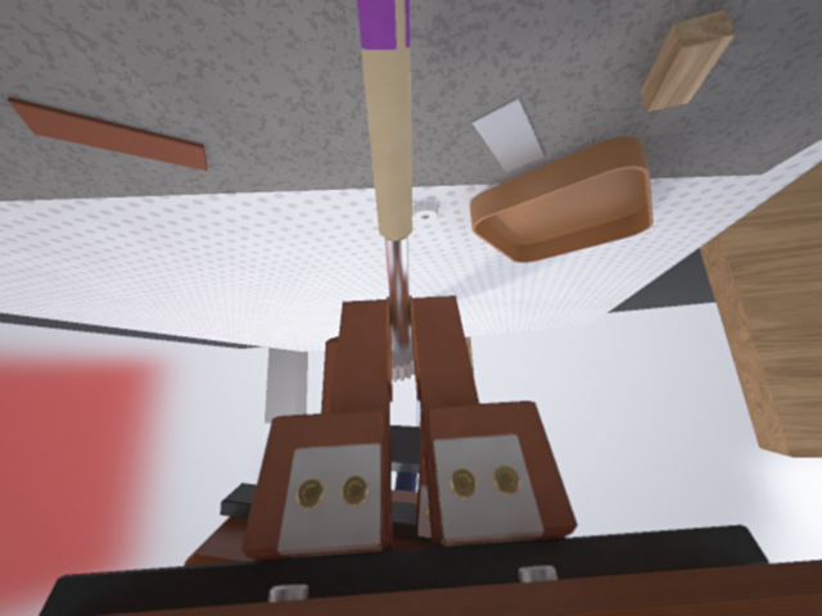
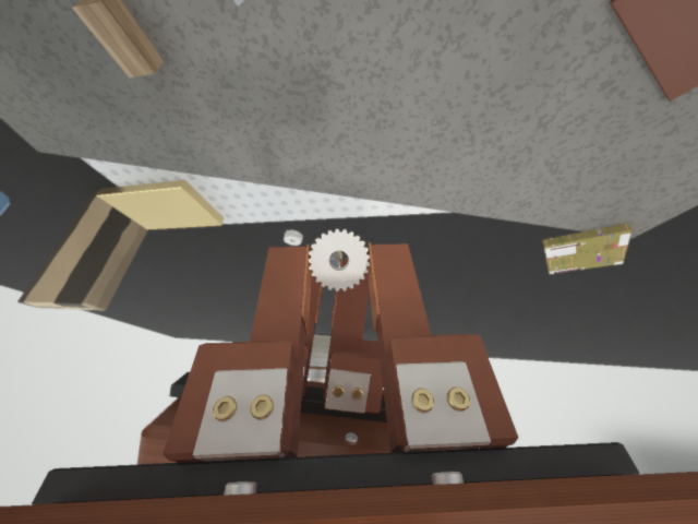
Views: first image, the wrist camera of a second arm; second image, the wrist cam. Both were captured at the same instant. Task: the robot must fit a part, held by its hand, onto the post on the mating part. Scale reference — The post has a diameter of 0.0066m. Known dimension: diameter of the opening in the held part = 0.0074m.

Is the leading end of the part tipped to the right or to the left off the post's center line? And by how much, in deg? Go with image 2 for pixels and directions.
0 deg
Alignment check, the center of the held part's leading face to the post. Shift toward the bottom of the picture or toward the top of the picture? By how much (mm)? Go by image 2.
3 mm down
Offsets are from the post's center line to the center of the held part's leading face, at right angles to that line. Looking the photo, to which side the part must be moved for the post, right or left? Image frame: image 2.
Left
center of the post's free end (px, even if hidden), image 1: (402, 349)
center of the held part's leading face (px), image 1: (395, 342)
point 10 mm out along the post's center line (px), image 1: (403, 365)
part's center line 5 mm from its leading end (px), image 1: (396, 351)
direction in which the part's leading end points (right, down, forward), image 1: [-0.02, -0.73, -0.68]
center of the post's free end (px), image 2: (332, 266)
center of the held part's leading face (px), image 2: (339, 258)
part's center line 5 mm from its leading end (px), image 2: (339, 259)
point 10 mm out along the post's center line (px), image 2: (331, 269)
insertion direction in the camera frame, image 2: [-0.03, -0.08, 1.00]
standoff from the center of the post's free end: 0 mm
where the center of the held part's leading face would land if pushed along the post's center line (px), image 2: (339, 258)
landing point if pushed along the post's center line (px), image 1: (395, 342)
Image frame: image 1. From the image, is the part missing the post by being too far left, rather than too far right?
Yes
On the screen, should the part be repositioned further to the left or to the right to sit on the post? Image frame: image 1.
It should be repositioned further to the right.
